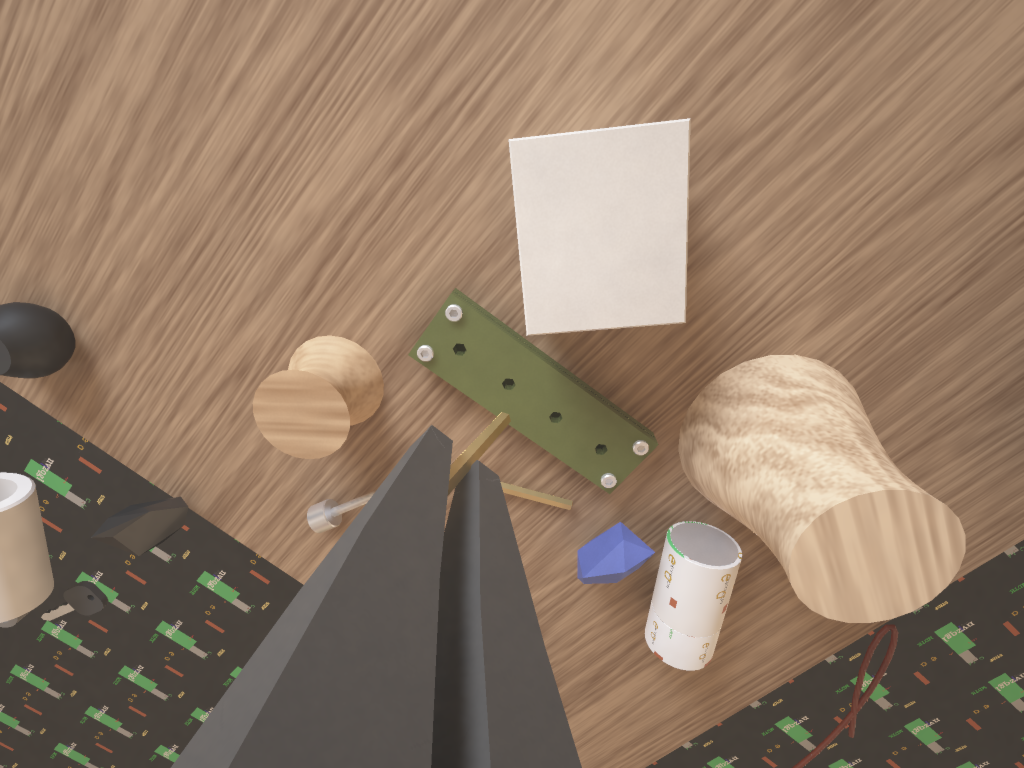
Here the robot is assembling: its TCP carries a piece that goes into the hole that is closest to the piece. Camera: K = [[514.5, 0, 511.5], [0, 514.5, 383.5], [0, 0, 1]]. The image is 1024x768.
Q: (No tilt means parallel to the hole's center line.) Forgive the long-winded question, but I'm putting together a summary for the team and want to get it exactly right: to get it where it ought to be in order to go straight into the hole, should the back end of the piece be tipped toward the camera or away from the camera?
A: Away
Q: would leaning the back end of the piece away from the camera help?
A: yes
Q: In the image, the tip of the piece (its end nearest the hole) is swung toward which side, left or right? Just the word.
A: right
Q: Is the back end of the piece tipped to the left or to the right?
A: left
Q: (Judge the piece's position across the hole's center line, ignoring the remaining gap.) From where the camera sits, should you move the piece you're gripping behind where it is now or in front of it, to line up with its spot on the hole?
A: Behind
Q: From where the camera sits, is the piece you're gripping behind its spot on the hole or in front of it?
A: In front
